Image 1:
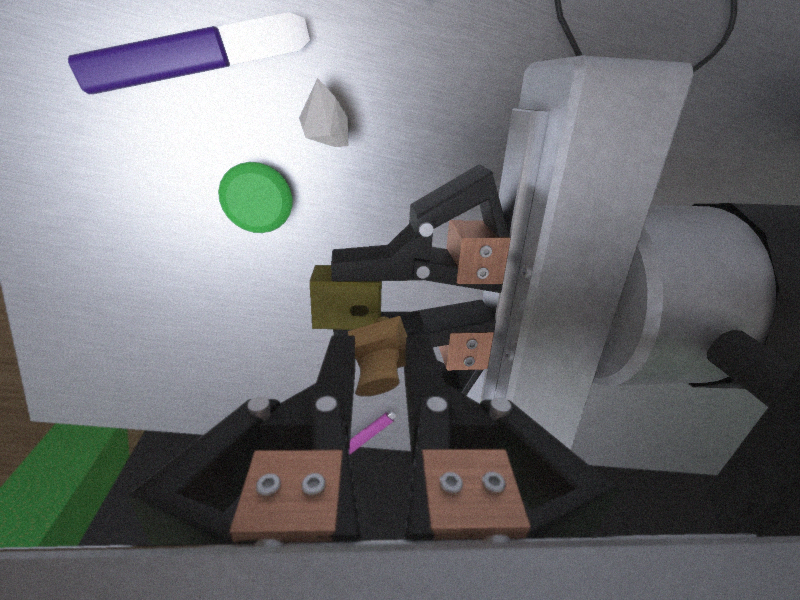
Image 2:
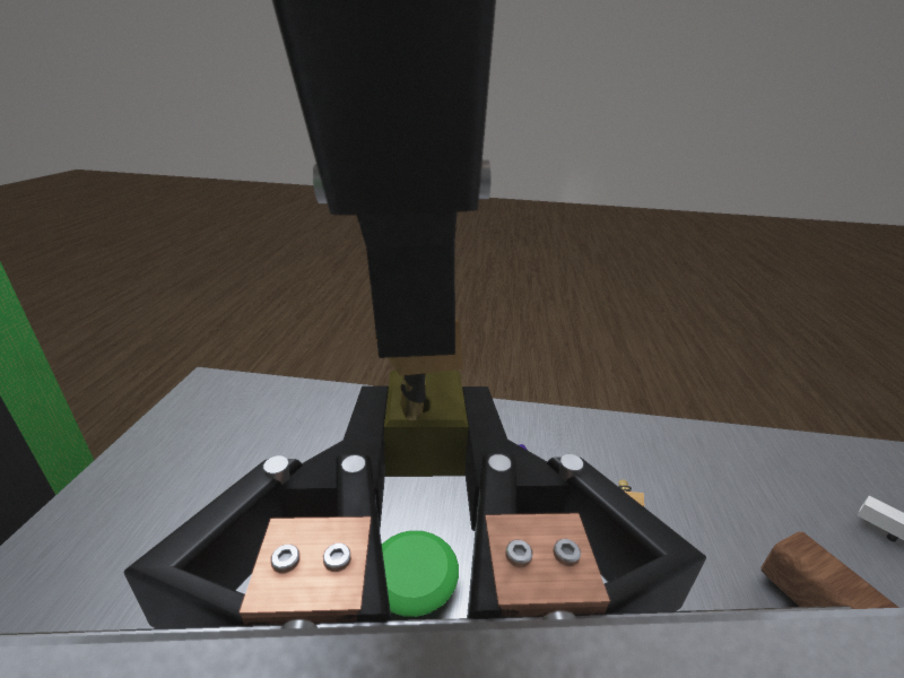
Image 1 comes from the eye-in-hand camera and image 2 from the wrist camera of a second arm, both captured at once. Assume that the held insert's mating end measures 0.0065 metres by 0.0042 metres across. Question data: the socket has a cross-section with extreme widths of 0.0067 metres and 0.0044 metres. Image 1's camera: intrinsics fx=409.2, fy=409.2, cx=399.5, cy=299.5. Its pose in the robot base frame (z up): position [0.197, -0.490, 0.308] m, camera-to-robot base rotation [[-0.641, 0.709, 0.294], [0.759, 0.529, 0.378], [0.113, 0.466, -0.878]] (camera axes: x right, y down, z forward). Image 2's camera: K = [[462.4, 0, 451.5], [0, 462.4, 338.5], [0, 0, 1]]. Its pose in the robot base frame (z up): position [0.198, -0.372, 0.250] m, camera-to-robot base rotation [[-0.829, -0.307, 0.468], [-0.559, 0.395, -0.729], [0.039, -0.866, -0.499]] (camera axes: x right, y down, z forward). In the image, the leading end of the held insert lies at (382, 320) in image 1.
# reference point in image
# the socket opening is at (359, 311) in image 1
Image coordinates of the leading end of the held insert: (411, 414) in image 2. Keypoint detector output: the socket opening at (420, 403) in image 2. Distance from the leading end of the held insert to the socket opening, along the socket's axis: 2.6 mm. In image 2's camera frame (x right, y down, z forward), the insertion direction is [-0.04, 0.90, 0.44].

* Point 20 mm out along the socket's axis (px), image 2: (422, 329)
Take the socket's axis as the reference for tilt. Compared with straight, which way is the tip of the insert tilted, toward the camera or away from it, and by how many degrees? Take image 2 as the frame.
Toward the camera, 3°
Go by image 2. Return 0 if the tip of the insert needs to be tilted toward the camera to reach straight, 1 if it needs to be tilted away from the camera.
1
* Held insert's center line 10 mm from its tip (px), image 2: (414, 375)
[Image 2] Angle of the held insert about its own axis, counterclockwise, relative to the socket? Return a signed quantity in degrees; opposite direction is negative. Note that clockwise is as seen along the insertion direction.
+21
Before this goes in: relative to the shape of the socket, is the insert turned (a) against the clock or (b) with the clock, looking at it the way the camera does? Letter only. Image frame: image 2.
a
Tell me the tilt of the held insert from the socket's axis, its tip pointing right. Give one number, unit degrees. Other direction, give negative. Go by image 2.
-4
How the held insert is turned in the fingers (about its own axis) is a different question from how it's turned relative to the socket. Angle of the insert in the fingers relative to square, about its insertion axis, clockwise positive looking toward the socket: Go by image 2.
-21°
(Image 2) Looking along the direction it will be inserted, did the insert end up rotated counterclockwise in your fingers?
Yes
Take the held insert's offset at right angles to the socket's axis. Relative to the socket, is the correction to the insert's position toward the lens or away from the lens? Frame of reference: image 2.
Away from the lens
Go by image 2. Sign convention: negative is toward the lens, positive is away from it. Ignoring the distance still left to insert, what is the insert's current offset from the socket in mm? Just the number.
-8.2
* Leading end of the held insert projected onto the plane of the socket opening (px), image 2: (410, 424)
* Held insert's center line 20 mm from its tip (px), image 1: (380, 348)
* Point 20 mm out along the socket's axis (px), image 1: (357, 342)
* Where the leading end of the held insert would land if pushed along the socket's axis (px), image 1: (382, 317)
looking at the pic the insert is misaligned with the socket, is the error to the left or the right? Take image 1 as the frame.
to the right
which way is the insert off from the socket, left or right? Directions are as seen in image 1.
right
